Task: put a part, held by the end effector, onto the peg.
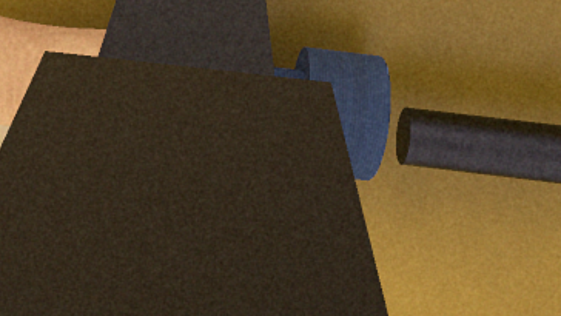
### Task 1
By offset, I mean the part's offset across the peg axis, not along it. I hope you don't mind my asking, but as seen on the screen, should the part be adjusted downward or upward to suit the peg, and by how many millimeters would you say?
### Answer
Downward, 2.1 mm
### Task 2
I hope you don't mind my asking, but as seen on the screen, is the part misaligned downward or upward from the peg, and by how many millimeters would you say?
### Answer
Upward, 2.1 mm
